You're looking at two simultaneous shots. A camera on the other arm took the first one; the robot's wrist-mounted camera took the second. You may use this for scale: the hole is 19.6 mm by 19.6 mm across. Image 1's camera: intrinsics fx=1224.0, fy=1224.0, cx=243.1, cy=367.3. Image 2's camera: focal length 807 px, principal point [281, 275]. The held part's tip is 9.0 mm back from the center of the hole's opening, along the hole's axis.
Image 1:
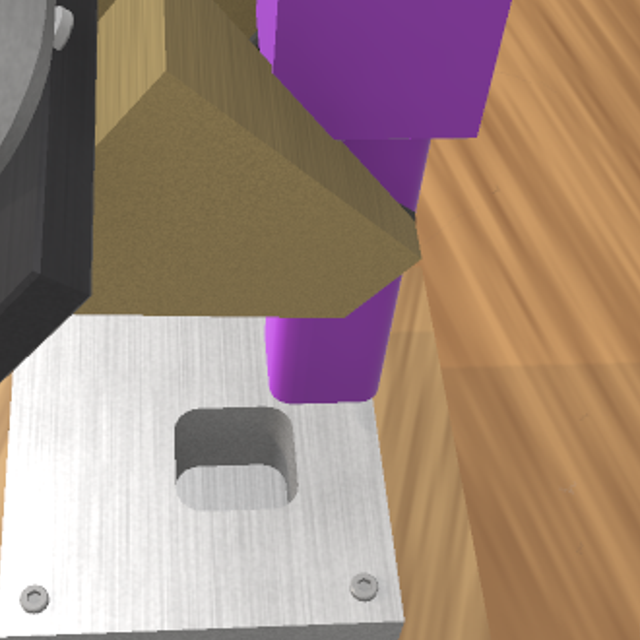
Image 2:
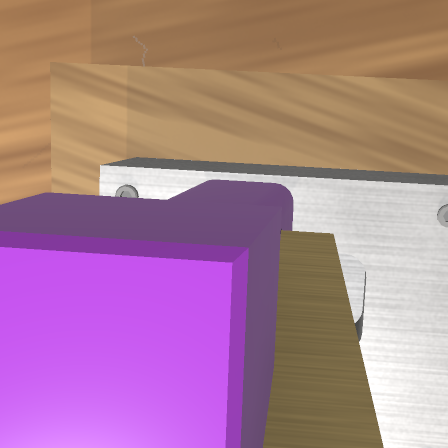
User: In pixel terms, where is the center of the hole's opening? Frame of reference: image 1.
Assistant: [235, 457]
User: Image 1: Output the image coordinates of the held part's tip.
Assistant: [320, 358]
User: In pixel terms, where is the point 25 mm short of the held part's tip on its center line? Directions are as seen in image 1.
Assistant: [335, 257]
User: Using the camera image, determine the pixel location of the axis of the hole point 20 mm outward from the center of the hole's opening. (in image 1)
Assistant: [239, 386]
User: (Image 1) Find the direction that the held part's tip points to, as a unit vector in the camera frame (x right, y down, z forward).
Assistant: [-0.03, 0.59, 0.81]
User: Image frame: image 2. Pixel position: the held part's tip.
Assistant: [242, 230]
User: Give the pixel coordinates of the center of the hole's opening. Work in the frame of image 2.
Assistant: [313, 301]
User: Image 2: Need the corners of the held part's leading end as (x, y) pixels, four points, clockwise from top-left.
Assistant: [195, 178], [294, 184], [289, 282], [192, 275]
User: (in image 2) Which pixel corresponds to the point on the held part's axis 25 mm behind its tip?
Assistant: [218, 255]
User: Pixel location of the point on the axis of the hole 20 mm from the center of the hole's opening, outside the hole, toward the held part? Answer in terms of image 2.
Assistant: [305, 329]
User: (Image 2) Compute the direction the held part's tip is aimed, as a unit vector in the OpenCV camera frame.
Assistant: [0.10, -0.20, 0.97]
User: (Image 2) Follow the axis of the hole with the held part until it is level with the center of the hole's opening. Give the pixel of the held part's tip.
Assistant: [249, 223]
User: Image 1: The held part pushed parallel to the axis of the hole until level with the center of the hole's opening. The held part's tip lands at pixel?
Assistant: [316, 390]
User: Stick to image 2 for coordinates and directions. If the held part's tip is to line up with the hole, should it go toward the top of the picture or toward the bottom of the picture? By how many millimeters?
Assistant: down, 14.9 mm
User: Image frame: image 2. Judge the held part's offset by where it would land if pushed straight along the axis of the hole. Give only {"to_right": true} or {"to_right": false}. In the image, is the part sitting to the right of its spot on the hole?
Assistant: {"to_right": false}
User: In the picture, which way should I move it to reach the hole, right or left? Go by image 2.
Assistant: right
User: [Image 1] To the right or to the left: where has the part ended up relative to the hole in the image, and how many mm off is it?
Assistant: To the right, 12.2 mm
